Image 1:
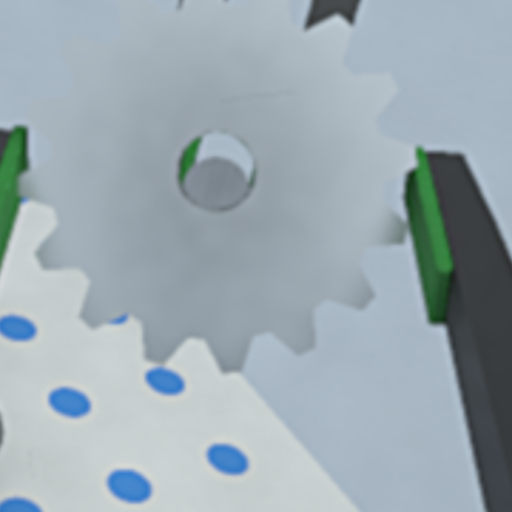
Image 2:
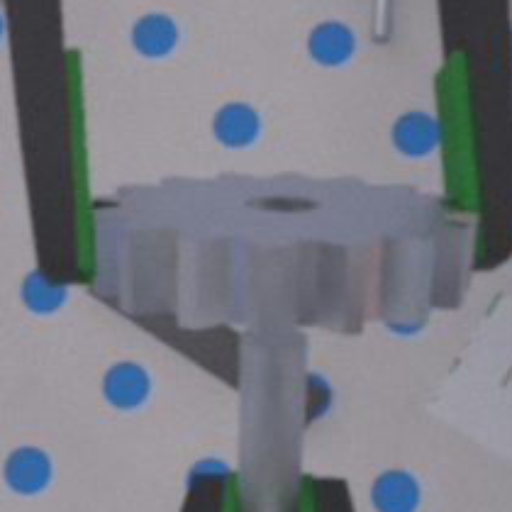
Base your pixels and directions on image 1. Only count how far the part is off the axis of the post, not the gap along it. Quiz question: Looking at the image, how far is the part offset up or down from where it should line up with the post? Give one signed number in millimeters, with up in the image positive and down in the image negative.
+2.4 mm

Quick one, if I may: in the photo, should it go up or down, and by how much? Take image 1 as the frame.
Down, 2.4 mm

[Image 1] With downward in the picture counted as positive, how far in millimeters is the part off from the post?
-2.4 mm

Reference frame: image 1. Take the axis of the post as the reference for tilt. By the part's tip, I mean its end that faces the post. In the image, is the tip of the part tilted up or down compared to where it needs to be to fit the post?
up

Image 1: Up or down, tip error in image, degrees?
Up 3.4°

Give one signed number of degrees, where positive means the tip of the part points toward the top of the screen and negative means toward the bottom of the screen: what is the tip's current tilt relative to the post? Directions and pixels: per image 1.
3.4
